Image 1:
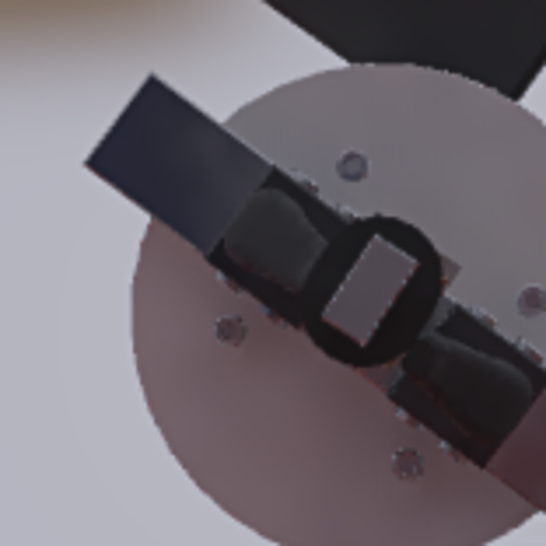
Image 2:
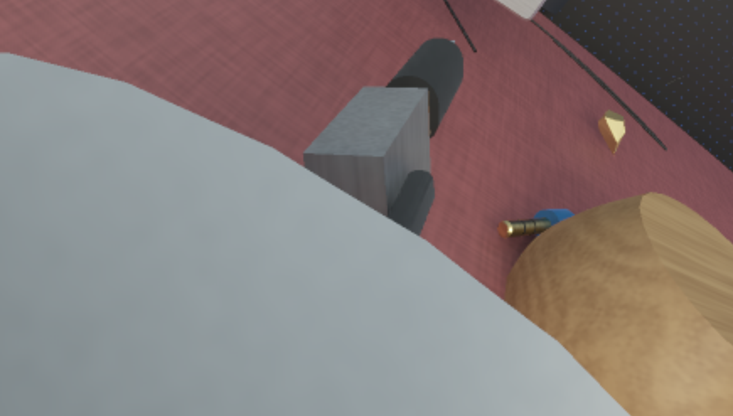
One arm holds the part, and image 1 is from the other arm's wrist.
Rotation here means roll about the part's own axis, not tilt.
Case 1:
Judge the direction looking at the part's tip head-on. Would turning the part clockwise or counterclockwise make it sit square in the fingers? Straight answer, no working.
Clockwise
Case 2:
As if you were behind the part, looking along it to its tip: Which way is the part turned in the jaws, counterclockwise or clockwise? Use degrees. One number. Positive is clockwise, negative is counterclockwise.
3
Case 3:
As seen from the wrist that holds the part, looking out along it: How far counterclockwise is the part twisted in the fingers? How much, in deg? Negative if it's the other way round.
-3
